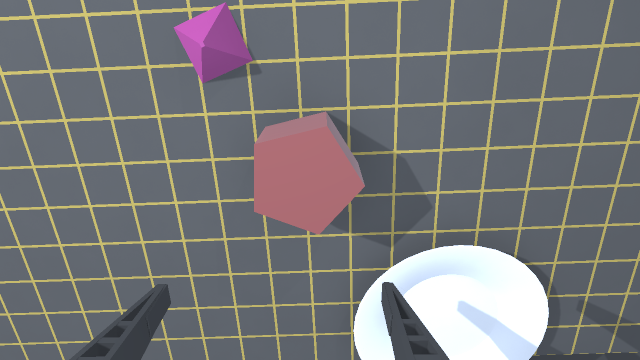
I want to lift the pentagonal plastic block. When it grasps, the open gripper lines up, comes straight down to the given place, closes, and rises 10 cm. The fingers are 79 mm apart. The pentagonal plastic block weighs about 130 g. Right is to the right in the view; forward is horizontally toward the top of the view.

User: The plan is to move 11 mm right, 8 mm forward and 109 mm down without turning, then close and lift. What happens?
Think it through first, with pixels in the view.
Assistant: Open fingertips: (249, 173) and (372, 171)
Their height above the table: 26 mm
Way in: clear.
The fingers overlap it by 19 mm from their tips.
Width at the pads: 65 mm
Once gripped, the pads press on it head-on.
Weight: about 130 g
Center of mass: (305, 169), 5 mm horizontally from the middle of where it's gripped
The pads can hold that.
Answer: It's held firmly, and lifts cleanly.
